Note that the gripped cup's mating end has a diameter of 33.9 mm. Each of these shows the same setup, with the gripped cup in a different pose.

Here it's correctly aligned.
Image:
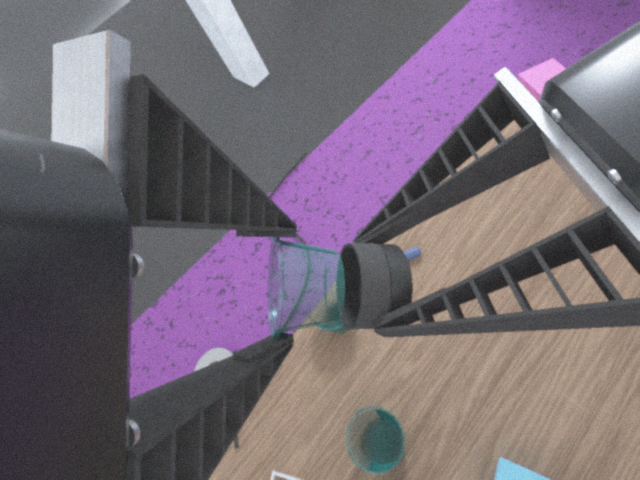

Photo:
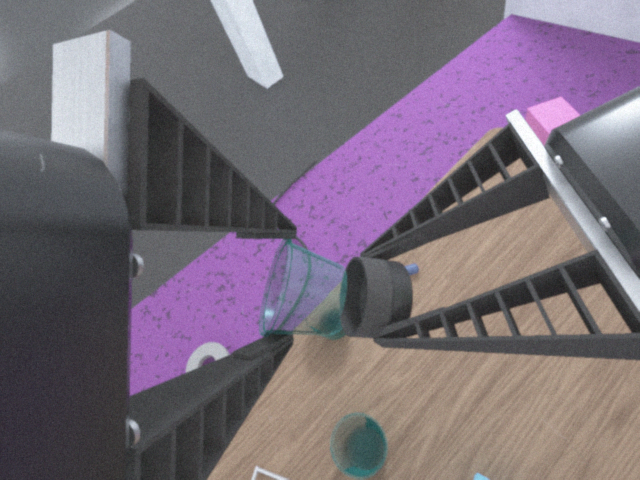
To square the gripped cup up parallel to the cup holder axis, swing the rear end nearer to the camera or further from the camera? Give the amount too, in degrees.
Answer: further, 2 degrees
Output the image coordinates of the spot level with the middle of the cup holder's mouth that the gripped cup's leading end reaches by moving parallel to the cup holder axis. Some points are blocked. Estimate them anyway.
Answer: (358, 301)

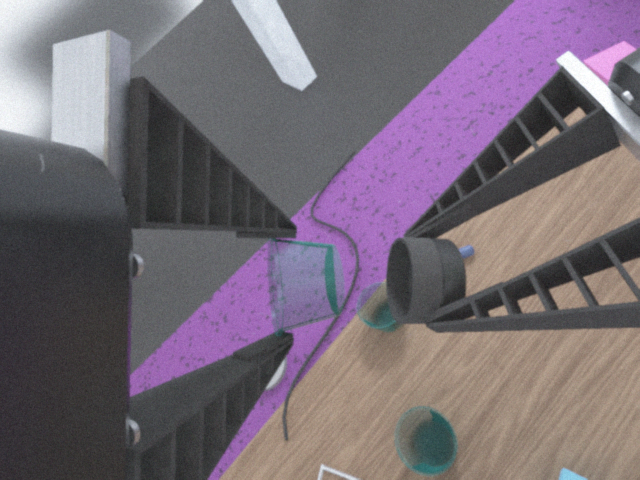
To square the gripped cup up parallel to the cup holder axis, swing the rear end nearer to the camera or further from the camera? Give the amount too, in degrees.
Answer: further, 6 degrees
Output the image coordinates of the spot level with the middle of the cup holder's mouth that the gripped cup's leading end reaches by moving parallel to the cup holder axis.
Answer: (396, 280)

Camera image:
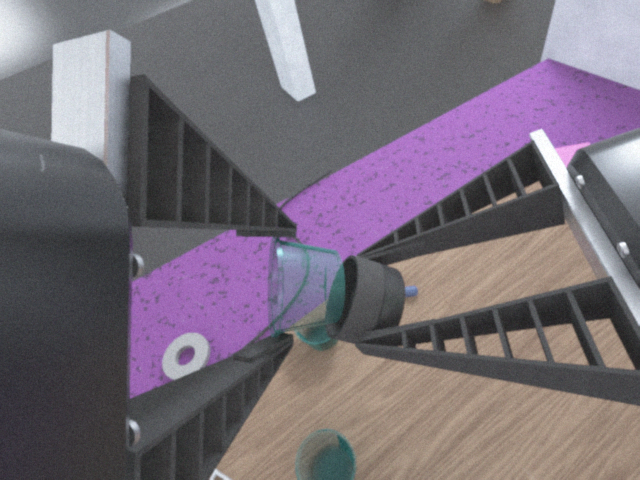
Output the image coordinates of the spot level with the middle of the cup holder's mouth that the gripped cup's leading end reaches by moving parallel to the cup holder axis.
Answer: (343, 288)

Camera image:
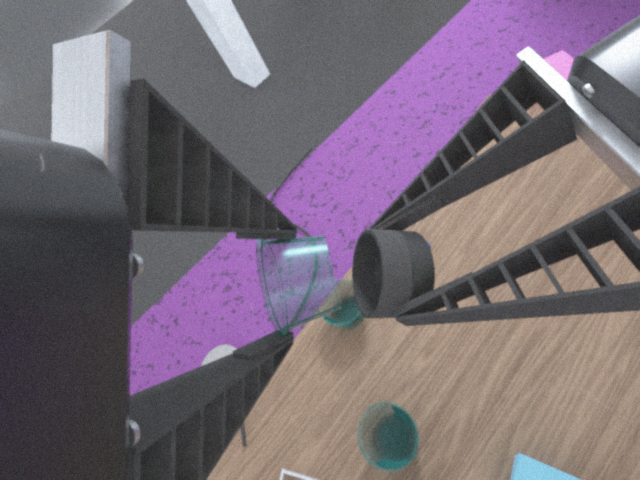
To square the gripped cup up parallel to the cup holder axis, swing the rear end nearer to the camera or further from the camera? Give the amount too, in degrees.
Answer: nearer, 16 degrees
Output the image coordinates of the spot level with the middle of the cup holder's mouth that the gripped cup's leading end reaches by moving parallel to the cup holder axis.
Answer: (364, 271)

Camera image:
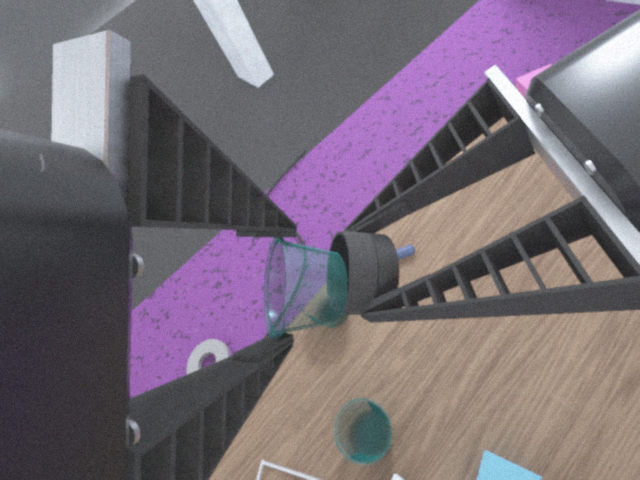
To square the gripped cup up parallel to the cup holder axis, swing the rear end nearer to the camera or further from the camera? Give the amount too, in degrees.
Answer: further, 6 degrees
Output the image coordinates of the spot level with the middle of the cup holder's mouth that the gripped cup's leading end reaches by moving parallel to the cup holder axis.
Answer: (338, 287)

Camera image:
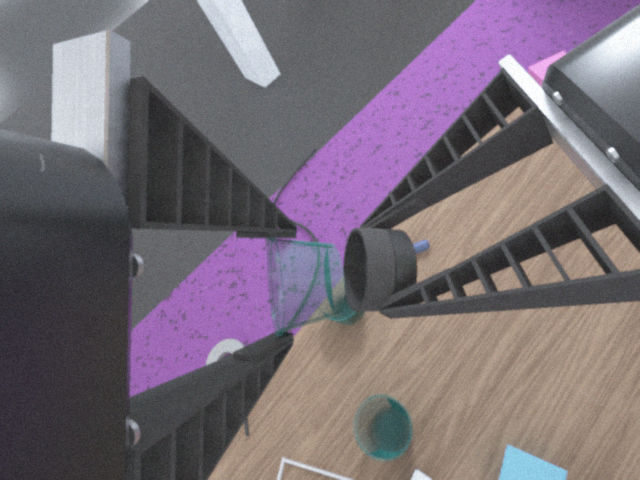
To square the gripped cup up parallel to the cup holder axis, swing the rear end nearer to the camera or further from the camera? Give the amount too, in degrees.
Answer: further, 1 degree
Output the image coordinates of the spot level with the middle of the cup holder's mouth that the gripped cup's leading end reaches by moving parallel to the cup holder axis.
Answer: (356, 279)

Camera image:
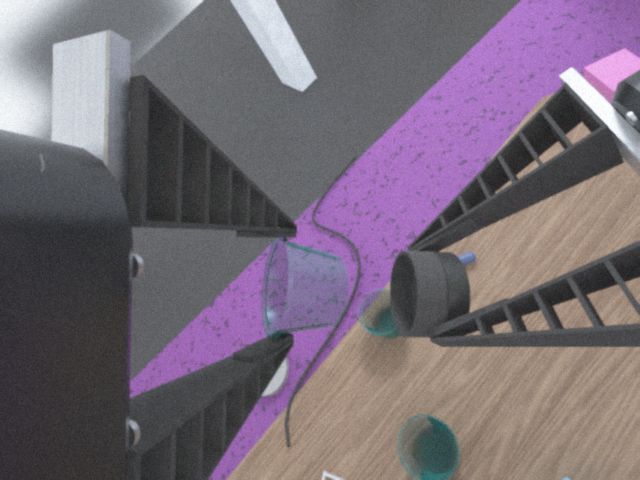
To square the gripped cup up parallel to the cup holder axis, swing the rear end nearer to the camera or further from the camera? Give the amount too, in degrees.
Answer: further, 15 degrees
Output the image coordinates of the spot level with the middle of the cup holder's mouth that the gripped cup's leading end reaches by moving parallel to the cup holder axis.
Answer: (399, 291)
